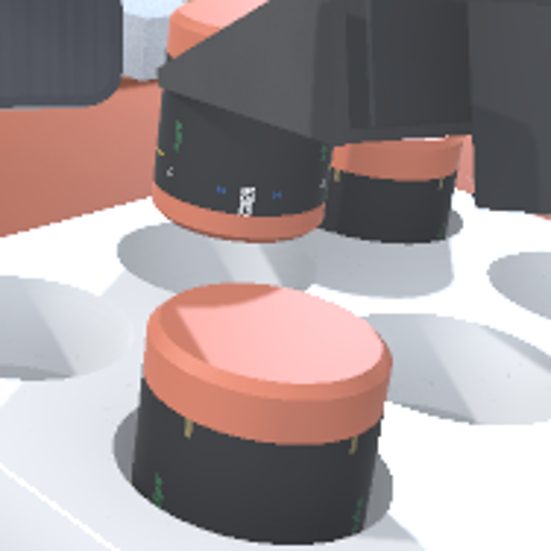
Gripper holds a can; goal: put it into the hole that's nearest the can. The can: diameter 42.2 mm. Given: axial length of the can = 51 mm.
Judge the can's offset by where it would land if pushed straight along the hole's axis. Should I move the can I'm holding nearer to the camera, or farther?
I should move it nearer.

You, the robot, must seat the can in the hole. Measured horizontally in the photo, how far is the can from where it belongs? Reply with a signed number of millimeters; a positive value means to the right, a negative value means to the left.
+3.4 mm
